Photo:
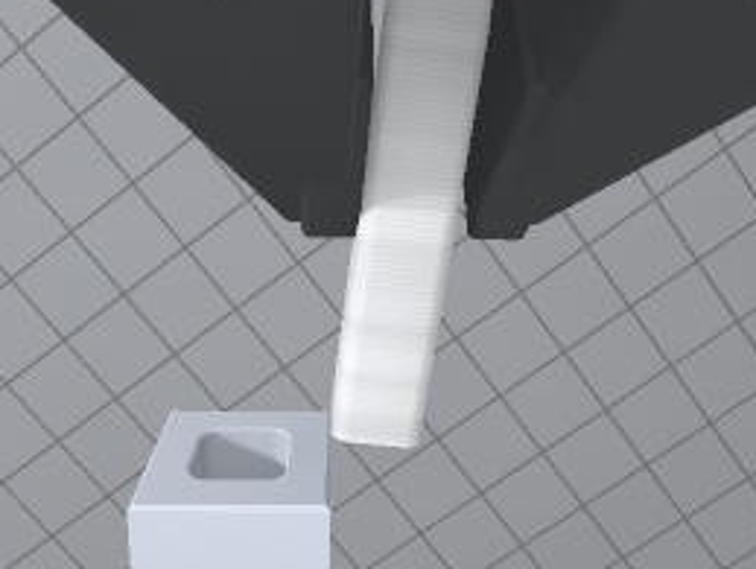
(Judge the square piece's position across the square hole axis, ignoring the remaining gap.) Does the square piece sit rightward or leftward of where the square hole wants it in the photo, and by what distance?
Rightward, 13.0 mm
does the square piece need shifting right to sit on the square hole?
no
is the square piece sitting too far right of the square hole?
yes
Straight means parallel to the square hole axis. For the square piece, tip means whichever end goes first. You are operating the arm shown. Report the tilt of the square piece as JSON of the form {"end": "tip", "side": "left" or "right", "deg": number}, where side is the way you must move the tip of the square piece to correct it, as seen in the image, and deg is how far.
{"end": "tip", "side": "right", "deg": 6}
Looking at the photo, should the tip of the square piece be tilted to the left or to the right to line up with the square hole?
To the right.
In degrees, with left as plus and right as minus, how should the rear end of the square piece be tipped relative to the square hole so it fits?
+6°
